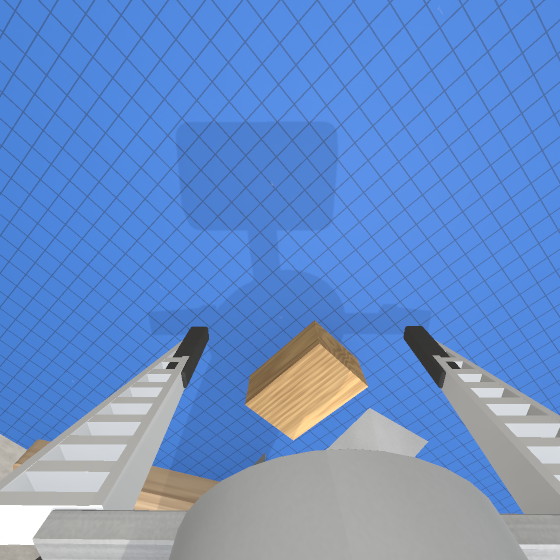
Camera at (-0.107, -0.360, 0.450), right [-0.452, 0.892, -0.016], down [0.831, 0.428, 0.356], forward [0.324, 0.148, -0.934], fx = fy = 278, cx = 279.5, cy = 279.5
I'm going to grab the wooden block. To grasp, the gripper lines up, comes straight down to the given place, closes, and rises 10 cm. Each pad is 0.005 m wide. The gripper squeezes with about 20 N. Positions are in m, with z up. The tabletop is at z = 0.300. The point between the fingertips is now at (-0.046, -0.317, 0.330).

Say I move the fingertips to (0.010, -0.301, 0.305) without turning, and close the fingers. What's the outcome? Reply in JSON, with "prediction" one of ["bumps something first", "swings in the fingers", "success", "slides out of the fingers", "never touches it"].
{"prediction": "slides out of the fingers"}
